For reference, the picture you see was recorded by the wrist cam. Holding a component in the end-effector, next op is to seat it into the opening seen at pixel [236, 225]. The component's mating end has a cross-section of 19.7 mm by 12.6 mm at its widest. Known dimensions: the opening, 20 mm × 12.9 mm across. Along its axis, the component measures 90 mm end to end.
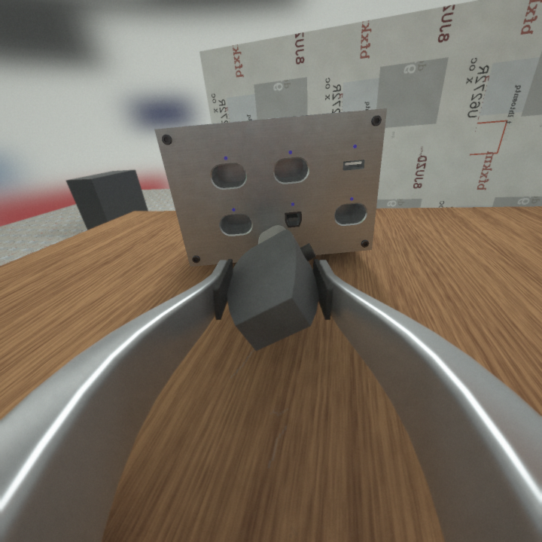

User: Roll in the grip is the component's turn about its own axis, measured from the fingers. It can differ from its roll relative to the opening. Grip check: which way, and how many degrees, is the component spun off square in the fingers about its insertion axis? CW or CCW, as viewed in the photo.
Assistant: CCW 31°
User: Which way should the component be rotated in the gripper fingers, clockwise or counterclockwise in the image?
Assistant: Clockwise
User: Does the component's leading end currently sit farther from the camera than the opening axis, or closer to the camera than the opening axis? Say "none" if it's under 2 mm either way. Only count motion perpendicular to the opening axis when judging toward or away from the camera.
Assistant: farther
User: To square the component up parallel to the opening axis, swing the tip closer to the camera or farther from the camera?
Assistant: closer
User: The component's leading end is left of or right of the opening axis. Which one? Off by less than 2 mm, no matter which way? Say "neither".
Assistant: right
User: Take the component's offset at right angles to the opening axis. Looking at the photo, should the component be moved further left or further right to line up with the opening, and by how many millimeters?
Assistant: Further left, 24.2 mm
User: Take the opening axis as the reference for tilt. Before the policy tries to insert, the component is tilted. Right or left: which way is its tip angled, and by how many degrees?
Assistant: Right, 3 degrees
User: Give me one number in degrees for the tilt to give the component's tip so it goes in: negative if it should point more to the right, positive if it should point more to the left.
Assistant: +3°
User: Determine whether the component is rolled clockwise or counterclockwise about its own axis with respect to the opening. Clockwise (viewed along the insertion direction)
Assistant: counterclockwise
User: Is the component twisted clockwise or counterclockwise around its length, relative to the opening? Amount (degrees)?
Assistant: counterclockwise, 26°
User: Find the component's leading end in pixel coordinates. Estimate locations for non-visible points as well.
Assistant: [273, 236]
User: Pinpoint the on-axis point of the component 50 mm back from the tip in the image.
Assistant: [273, 271]
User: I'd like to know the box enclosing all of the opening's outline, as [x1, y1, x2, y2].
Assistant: [220, 214, 251, 234]
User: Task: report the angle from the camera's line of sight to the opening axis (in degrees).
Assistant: 19°
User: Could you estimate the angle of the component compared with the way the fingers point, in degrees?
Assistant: 5°
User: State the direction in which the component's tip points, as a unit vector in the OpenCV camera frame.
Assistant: [0.00, -0.42, 0.91]
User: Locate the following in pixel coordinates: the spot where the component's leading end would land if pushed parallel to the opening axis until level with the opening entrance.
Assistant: [272, 236]
